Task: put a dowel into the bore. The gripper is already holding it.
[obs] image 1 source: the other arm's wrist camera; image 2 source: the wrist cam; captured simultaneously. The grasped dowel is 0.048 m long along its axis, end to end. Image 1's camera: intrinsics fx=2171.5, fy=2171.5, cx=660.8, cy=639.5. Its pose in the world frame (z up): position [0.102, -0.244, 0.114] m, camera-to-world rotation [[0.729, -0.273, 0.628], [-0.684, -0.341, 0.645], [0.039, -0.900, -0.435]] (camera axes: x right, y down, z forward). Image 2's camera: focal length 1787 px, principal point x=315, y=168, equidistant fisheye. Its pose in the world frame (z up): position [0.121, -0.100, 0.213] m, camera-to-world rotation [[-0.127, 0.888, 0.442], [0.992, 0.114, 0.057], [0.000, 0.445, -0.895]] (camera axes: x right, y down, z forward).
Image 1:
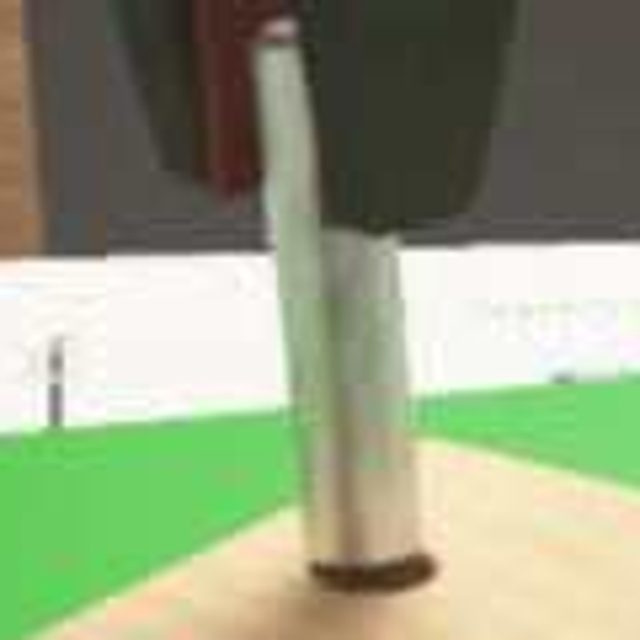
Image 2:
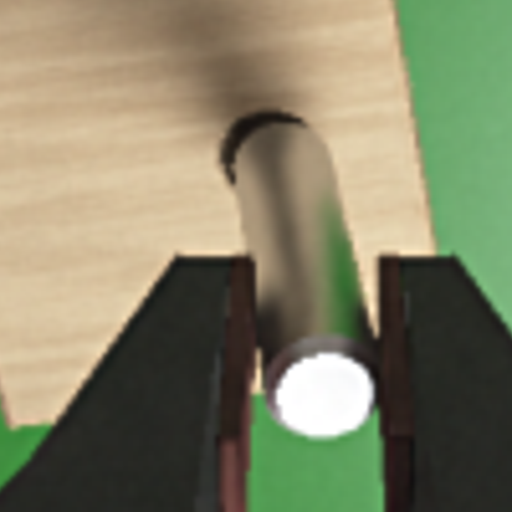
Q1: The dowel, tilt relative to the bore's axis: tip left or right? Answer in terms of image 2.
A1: Left
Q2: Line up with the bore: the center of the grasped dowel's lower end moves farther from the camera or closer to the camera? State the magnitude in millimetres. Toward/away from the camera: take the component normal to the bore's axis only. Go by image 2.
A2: Farther, 0.1 mm
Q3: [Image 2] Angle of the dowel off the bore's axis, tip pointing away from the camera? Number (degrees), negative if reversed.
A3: 0
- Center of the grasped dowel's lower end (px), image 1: x=365, y=557
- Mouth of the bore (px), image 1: x=375, y=567
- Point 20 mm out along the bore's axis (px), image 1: x=371, y=360
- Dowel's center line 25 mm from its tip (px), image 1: x=340, y=291
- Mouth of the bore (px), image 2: x=270, y=159
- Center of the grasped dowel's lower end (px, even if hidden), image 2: x=282, y=161
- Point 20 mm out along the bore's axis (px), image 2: x=266, y=244
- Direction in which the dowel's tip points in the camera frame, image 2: [-0.10, -0.44, 0.89]
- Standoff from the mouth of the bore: 0.6 mm
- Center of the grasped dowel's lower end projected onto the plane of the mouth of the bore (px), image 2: x=282, y=159
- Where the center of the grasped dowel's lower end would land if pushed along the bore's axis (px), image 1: x=365, y=563
